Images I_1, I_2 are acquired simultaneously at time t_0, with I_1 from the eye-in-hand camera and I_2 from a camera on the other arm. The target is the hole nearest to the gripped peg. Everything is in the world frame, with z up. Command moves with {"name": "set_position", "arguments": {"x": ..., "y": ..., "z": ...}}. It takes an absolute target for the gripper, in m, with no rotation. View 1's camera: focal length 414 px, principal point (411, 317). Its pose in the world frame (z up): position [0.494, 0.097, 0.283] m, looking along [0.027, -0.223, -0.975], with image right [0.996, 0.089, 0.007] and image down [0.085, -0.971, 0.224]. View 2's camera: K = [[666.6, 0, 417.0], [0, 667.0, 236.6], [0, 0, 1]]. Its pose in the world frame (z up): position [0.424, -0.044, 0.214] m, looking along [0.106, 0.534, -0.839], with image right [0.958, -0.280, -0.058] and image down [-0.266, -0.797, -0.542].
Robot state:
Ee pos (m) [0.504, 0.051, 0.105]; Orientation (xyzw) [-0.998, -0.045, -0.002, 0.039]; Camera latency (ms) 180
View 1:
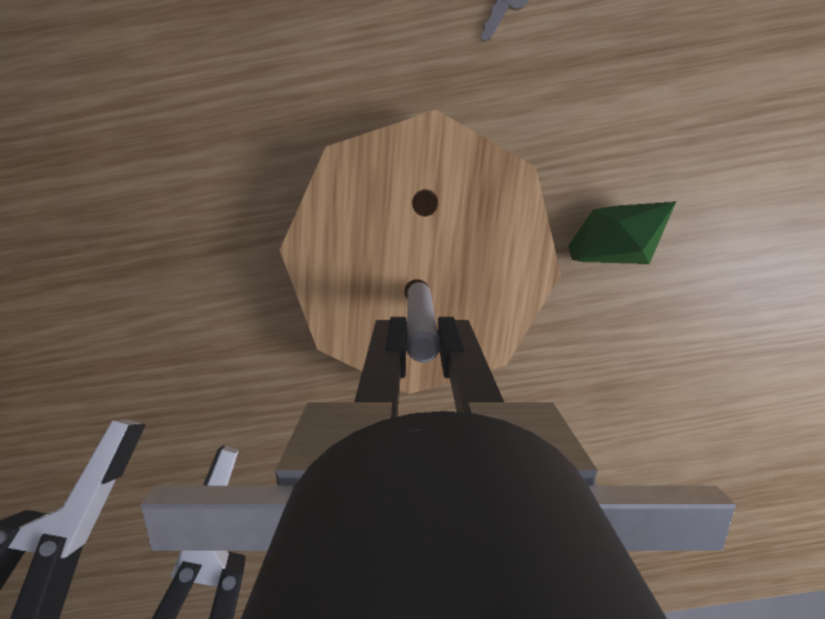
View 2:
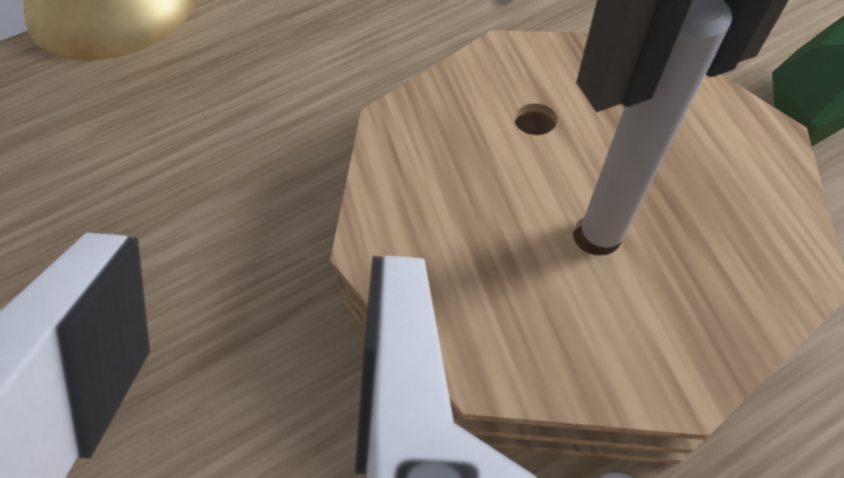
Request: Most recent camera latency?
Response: 180 ms
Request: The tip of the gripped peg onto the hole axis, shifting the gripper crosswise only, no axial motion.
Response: {"name": "set_position", "arguments": {"x": 0.503, "y": 0.051, "z": 0.105}}
